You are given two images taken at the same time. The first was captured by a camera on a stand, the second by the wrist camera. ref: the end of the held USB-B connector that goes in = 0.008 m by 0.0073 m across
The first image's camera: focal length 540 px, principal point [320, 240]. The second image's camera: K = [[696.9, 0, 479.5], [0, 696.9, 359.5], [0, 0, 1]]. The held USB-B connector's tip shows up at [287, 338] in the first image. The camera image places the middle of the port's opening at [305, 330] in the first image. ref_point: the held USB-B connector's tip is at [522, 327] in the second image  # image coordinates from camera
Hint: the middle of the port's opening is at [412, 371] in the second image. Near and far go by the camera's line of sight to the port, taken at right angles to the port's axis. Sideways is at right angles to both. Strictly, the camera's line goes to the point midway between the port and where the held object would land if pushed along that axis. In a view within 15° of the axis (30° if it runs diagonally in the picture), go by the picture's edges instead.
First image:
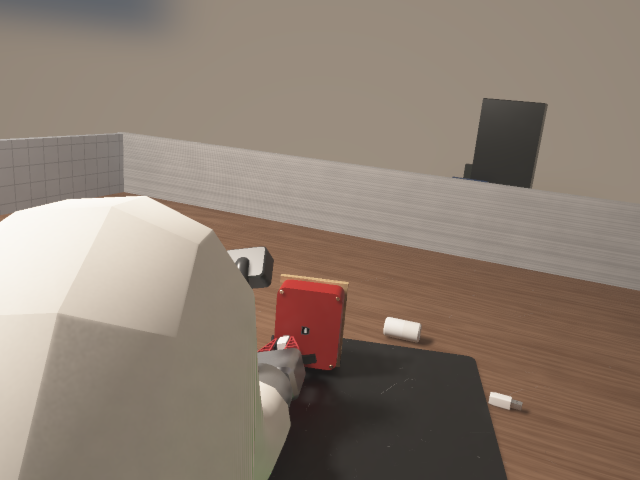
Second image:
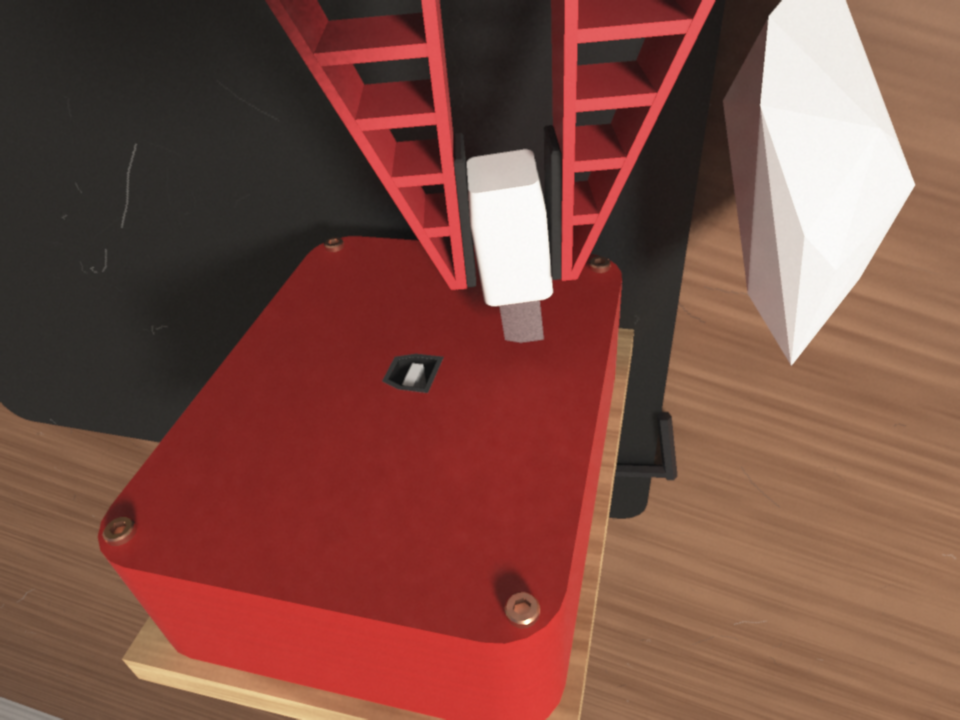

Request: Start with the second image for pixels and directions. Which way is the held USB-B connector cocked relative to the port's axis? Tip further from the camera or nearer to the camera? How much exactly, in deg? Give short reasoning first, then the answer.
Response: Tip at [522, 327]
30 mm back along its center line: [505, 201]
If it were straight, that would be at [516, 187]
The difference has a component of 11.1 px nearer to the camera
At about 2.94 px/mm, that's 11.1 / 2.94 = 3.8 mm
Its rear end leans asin(3.8 / 30) = 7° that way, so its tip points further from the camera
Final answer: 7° further

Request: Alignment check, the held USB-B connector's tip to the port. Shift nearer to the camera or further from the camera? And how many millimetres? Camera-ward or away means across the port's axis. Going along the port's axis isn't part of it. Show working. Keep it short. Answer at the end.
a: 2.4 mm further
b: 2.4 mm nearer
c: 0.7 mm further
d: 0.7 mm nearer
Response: The second image: tip at [522, 327], port at [412, 371]
The first image: tip at [287, 338], port at [305, 330]
Let g be the gap along the axis, d the offset away from the second image's camera, and s the offset to the right in the second image
s ≈ 22.5 mm
In the second image it looks 4.4 mm out along the axis: 0.75 g + 0.65 d - 0.07 s = 4.4
In the first image it looks -17.1 mm across the axis (right is positive): 0.57 d - 0.82 s = -17.1
Solving: g = 5.9 mm, d = 2.4 mm
Final answer: b

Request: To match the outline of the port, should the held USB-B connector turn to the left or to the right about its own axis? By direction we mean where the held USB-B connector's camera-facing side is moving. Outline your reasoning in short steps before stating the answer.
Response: Across its tip, its midline runs from [504, 330] to [541, 325]
Matched to the port, that would run from [504, 326] to [541, 329]
So it's rolled about 16° to the right
Final answer: left

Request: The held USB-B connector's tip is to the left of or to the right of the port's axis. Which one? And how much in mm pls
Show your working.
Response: Tip at [522, 327], port at [412, 371]
Gap along the axis ≈ 5.8 mm
Pushed straight in, it lands at [523, 350]
Its miss has a component of 113.4 px to the right
Scale that way ≈ 5.03 px/mm
Offset = 113.4 / 5.03 = 22.5 mm
Final answer: 22.5 mm right
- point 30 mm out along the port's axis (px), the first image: [301, 341]
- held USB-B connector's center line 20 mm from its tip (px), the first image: [284, 343]
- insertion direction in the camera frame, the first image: [0.14, -0.26, 0.96]
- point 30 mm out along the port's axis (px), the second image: [387, 240]
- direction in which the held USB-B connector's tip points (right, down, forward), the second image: [0.14, 0.65, 0.74]
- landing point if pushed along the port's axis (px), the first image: [288, 336]
